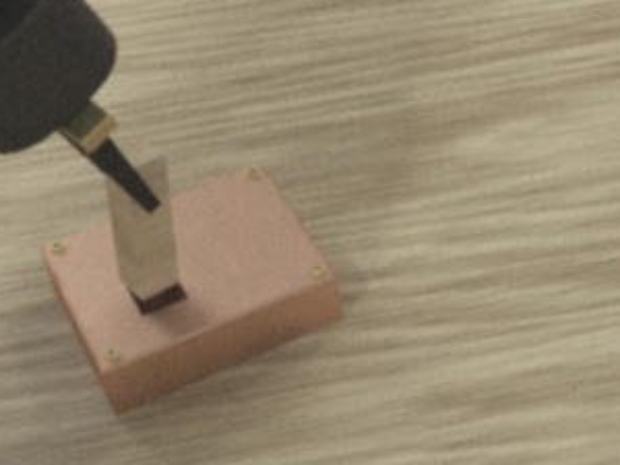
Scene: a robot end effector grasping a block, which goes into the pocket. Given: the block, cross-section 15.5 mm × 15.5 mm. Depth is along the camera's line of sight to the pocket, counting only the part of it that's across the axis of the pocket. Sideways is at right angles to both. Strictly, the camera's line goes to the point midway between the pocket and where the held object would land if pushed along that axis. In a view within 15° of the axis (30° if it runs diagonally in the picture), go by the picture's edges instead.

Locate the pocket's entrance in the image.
(157, 292)
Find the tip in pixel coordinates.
(149, 281)
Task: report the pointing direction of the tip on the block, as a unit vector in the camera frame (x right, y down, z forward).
[-0.08, 0.83, 0.56]
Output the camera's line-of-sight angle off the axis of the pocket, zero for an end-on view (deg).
45.8°
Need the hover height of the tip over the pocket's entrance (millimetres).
7 mm
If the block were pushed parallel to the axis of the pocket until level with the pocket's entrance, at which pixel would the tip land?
(152, 294)
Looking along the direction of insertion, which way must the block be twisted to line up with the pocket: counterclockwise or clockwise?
clockwise
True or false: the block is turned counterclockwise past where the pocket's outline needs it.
True
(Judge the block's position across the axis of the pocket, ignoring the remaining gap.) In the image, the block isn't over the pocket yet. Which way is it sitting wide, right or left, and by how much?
Left, 2 mm
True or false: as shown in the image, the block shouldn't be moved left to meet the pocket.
True
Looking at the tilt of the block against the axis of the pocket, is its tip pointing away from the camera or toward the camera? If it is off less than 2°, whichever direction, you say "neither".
Toward
